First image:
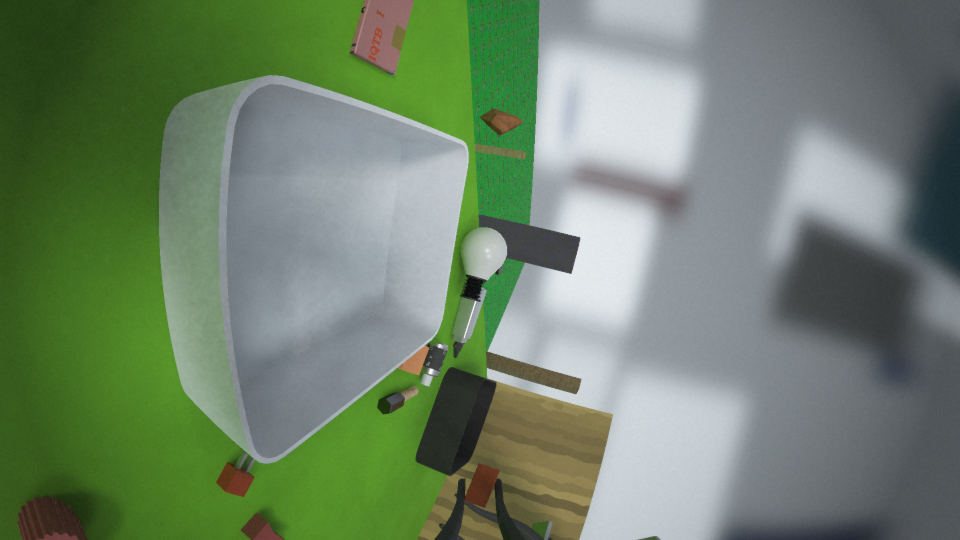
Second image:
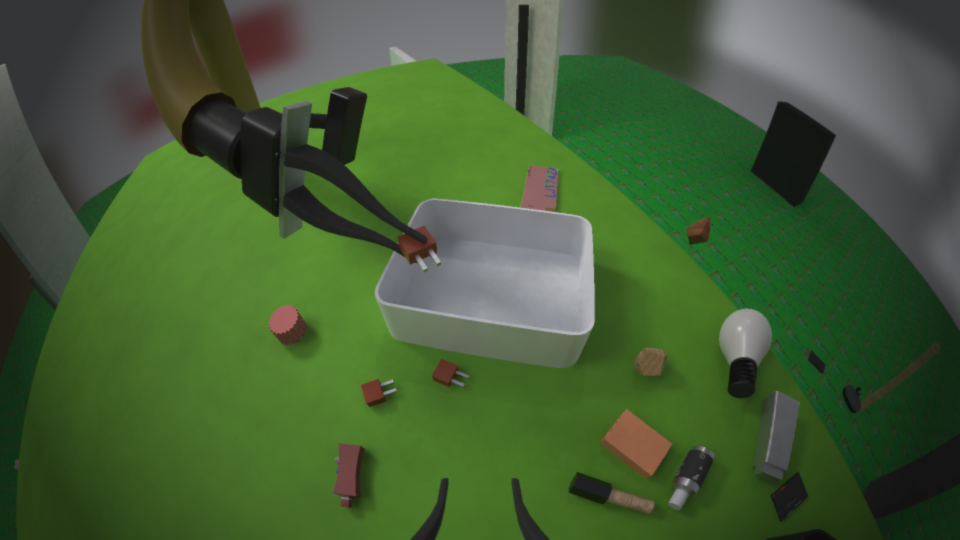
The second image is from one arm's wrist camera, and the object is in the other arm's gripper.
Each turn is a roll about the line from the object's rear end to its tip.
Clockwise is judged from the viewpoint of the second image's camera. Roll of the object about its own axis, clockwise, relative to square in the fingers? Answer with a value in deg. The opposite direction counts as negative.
-21

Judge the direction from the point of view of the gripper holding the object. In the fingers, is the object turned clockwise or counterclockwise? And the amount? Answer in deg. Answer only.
21° clockwise

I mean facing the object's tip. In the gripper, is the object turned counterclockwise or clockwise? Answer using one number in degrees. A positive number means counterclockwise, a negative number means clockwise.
21

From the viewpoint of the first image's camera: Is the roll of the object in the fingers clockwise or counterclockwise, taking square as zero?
clockwise
